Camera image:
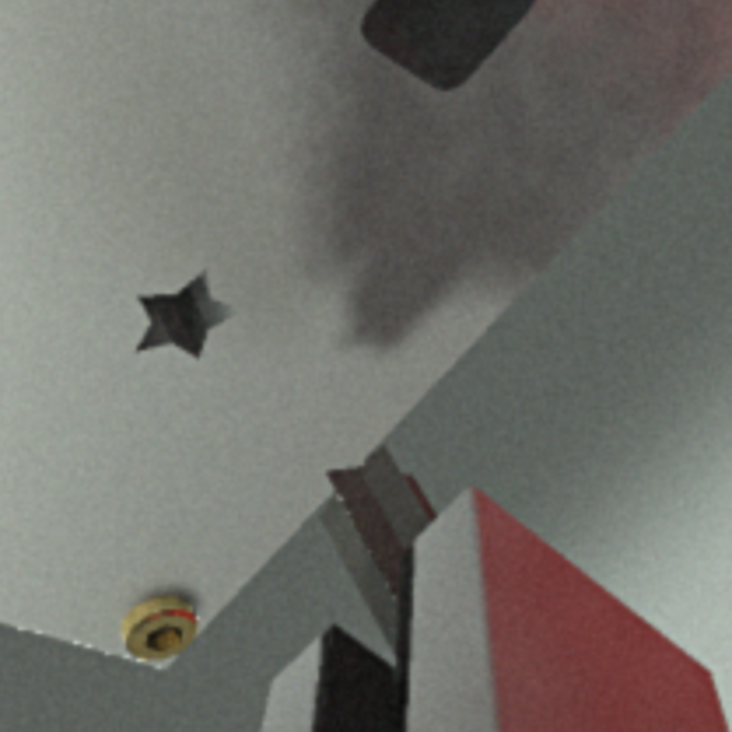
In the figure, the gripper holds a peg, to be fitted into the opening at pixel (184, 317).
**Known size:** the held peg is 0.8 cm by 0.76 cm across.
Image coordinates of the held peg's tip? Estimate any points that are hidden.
(361, 482)

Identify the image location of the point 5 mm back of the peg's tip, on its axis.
(386, 526)

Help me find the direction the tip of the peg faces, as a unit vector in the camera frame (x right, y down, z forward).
[-0.43, -0.68, 0.59]

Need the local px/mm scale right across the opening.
13.6

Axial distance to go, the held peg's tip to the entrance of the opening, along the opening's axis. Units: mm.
10 mm

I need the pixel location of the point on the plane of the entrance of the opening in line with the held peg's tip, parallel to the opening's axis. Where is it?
(315, 392)

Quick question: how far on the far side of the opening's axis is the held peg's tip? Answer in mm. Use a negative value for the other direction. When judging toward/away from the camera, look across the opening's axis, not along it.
13

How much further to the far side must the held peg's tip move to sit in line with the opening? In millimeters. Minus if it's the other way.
-13

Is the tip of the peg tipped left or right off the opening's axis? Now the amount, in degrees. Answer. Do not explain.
Left, 2°
